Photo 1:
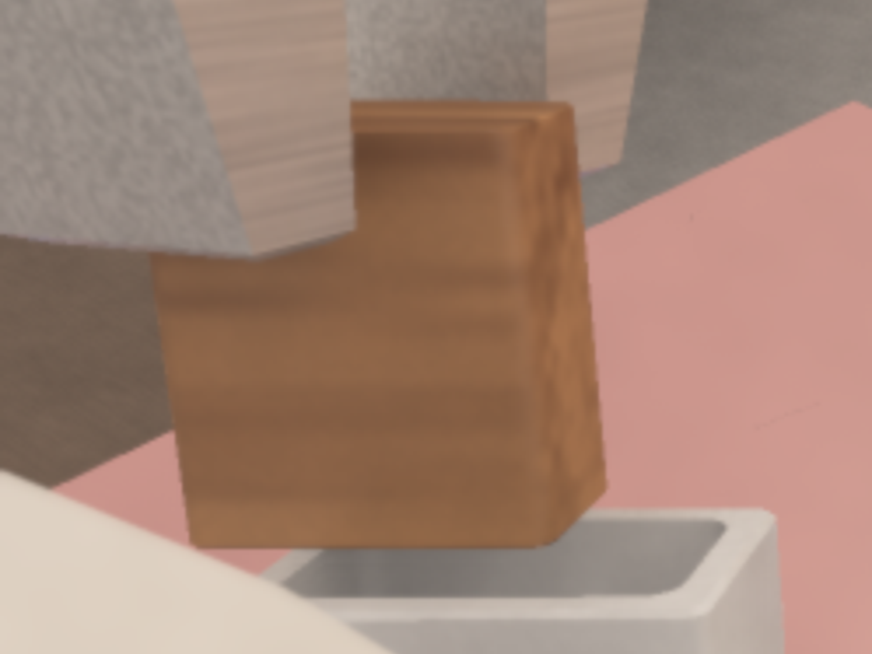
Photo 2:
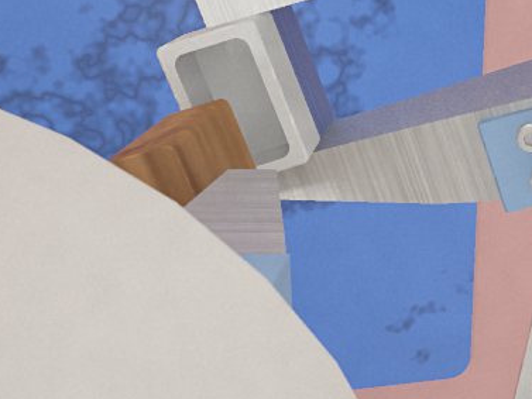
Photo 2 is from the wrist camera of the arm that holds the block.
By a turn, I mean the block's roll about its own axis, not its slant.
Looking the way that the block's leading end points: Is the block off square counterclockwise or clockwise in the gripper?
Counterclockwise

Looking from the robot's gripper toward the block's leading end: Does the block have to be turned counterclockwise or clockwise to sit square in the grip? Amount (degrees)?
Clockwise, 18°
